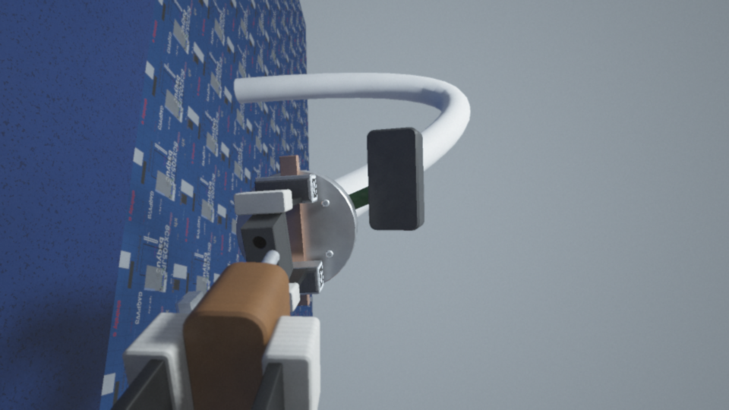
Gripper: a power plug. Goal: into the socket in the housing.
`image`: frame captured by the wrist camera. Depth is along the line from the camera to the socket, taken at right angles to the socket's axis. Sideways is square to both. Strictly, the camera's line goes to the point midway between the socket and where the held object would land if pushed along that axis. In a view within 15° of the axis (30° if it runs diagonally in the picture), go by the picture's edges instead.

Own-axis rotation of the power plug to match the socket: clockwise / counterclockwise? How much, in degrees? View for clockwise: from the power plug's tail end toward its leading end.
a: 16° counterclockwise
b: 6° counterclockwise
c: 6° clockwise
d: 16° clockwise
b
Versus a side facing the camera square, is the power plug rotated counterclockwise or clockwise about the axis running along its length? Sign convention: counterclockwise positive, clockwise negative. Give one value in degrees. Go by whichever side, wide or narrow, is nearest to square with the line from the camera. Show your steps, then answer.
Across its leading end, its midline runs from [268, 280] to [280, 281]
Square to the camera, that would run from [268, 278] to [280, 283]
So it's rolled about 25° counterclockwise
Answer: +25
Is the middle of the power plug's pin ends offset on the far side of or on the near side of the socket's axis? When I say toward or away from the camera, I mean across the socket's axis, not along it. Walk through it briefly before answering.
Leading end at [274, 281], socket at [262, 261]
Gap along the axis ≈ 41.6 mm
Pushed straight in, it lands at [297, 232]
Its miss has a component of 41.6 px to the near side
Scale that way ≈ 1.99 px/mm
Offset = 41.6 / 1.99 = 20.9 mm
Answer: Near side
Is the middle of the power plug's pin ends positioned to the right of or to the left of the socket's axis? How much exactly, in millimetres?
Right, 7.7 mm
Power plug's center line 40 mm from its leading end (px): [231, 370]
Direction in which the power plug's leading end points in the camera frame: [0.00, -0.31, 0.95]
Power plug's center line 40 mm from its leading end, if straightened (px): [231, 370]
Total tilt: 0°
